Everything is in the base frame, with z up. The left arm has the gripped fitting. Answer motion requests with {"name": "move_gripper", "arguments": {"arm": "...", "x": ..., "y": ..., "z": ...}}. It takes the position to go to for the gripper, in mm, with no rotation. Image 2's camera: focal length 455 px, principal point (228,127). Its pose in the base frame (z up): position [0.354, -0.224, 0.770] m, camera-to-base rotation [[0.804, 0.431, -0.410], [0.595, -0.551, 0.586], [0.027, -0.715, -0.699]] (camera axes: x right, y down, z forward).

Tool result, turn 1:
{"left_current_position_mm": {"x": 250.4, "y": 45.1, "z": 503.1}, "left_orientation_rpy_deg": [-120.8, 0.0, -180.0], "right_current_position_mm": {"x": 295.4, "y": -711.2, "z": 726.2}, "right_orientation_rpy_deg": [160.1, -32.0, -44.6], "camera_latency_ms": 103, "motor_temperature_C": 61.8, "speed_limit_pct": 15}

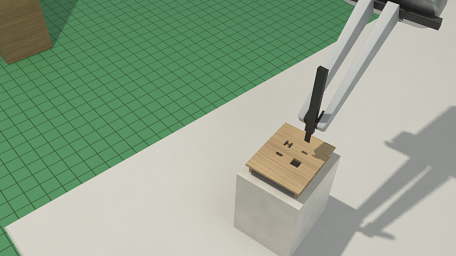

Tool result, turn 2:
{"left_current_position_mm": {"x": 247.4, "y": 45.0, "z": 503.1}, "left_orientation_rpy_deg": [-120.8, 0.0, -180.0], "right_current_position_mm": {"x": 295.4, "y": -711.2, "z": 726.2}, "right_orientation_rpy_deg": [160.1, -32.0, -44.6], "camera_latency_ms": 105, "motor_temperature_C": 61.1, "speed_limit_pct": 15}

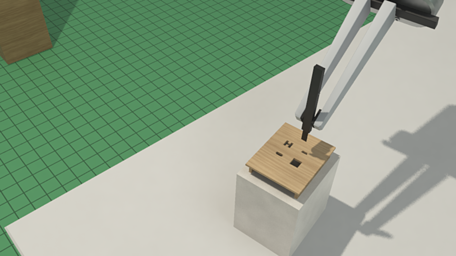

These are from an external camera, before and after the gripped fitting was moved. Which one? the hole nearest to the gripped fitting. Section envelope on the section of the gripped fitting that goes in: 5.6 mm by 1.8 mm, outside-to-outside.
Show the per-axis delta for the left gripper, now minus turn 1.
{"x": -3.0, "y": -0.1, "z": 0.0}
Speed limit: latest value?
15%
